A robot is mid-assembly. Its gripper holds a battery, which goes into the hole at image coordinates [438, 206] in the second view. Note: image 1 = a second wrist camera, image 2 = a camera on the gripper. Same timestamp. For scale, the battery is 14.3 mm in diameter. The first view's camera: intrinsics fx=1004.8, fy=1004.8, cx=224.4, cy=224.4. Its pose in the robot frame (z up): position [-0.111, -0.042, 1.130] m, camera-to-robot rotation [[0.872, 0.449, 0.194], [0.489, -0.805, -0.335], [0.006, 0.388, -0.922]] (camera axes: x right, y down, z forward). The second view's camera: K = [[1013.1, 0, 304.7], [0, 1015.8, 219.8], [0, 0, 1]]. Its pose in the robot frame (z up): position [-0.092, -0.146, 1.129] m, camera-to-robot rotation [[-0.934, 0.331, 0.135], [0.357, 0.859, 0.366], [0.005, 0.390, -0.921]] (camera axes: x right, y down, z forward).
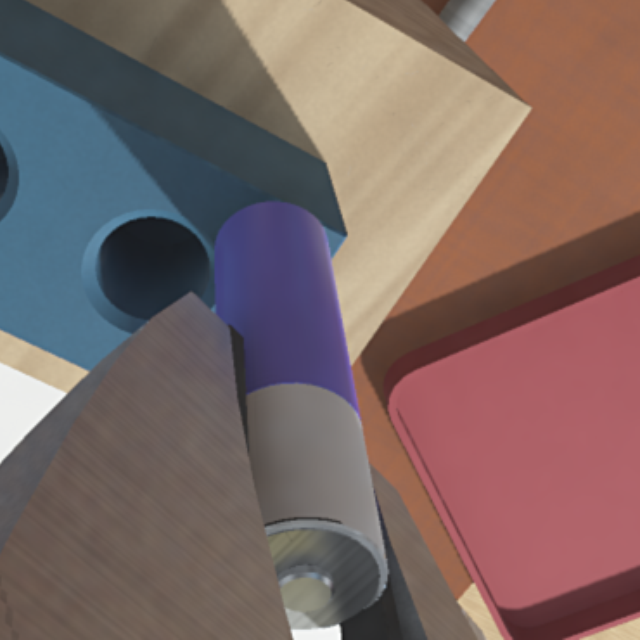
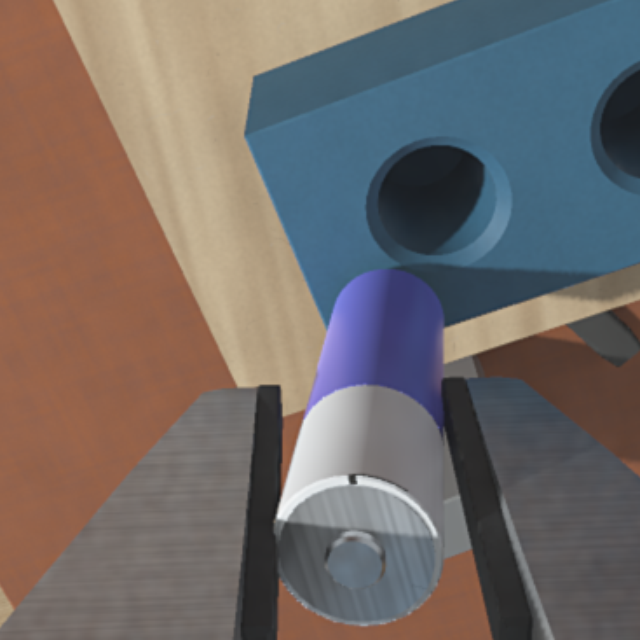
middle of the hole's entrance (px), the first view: (152, 274)
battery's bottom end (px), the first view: (271, 248)
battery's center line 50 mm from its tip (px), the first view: (303, 581)
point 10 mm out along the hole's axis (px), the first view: (147, 310)
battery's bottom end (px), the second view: (388, 320)
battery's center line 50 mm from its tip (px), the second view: (356, 555)
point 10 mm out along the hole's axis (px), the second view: (449, 238)
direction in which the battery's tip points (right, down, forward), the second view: [0.13, -0.29, 0.95]
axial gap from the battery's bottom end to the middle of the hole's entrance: 2.5 mm
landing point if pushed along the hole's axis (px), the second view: (386, 311)
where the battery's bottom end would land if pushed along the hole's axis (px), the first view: (270, 240)

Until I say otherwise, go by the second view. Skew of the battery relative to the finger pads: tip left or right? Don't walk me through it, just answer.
right

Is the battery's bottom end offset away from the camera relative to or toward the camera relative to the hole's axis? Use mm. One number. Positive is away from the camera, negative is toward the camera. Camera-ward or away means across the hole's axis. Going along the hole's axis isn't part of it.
12.8

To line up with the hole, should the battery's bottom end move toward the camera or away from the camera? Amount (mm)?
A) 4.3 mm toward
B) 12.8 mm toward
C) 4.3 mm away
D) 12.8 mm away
B

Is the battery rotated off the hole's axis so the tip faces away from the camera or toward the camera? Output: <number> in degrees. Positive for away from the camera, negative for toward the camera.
8

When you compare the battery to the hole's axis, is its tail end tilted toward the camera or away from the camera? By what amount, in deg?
toward, 8 deg
